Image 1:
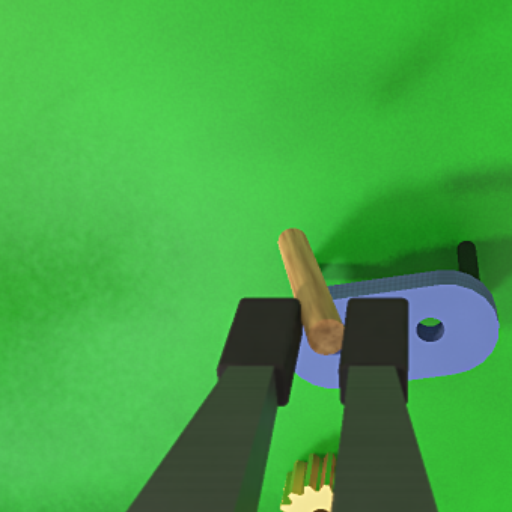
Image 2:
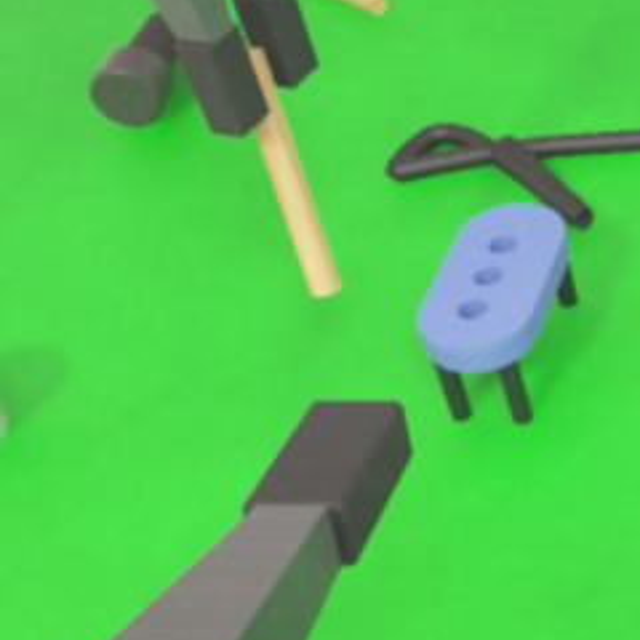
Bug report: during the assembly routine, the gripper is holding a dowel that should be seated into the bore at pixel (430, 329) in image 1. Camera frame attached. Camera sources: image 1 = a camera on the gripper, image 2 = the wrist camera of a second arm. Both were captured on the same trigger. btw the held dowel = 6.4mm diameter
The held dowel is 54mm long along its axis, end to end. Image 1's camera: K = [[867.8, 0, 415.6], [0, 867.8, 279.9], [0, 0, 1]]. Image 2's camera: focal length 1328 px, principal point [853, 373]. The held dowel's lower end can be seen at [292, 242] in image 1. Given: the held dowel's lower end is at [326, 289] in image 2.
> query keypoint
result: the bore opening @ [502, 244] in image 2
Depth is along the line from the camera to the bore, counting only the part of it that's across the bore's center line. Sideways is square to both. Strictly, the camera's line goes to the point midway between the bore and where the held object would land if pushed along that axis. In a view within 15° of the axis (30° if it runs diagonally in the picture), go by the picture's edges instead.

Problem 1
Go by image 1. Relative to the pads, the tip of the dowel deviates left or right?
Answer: left
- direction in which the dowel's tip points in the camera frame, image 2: [0.13, 0.88, 0.47]
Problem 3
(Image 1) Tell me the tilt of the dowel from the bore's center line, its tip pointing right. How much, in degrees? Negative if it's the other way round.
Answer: -12
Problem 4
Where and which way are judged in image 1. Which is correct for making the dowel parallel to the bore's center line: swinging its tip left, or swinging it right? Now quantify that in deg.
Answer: right, 12°
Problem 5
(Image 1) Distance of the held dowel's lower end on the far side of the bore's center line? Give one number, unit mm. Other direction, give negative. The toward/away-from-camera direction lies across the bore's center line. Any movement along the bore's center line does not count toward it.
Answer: -23
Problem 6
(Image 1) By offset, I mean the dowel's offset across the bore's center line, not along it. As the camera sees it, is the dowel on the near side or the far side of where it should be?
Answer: the near side
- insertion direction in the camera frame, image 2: [0.03, 0.72, 0.69]
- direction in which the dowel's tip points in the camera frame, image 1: [-0.23, -0.33, 0.91]
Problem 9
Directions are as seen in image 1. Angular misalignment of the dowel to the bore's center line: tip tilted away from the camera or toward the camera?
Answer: away
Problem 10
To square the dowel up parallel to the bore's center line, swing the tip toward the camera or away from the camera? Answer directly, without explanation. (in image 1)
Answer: toward
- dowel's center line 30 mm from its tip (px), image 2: [283, 161]
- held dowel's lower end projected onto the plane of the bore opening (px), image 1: [296, 229]
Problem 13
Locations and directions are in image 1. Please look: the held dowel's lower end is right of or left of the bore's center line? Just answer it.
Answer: left
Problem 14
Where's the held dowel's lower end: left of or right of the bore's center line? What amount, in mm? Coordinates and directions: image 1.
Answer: left, 33 mm
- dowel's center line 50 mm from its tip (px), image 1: [324, 328]
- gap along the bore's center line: 6 mm
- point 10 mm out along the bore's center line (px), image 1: [431, 353]
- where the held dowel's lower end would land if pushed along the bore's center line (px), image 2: [335, 310]
